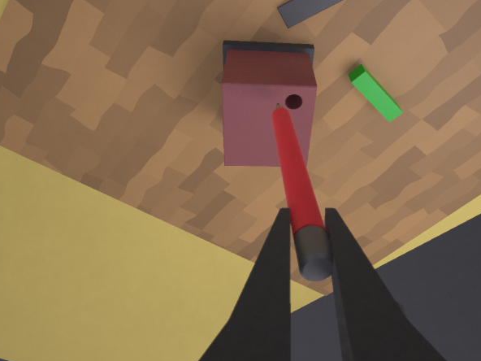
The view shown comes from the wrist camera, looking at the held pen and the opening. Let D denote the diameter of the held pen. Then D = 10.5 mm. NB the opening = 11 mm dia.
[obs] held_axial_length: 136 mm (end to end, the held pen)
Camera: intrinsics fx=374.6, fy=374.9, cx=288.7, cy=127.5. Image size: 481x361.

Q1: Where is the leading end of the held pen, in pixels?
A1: x=277, y=103
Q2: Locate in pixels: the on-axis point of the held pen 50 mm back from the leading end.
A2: x=286, y=138
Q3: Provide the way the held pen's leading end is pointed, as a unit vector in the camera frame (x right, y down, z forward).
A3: [-0.11, -0.40, 0.91]
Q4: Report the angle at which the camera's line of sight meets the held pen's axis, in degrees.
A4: 20°
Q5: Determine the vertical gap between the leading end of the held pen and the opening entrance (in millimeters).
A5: 4.9 mm
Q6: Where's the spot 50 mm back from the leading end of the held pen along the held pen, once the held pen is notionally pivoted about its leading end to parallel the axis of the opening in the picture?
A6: x=280, y=155
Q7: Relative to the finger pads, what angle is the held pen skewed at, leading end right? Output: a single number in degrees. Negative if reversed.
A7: -6
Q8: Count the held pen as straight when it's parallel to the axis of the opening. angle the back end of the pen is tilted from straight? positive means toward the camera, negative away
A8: +11°
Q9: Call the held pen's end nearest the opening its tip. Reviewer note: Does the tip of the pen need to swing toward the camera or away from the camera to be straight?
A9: The tip needs to swing 11° toward the camera.
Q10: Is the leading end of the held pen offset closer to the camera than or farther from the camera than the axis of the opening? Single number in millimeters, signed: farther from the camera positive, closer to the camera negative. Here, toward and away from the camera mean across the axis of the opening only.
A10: -2.7
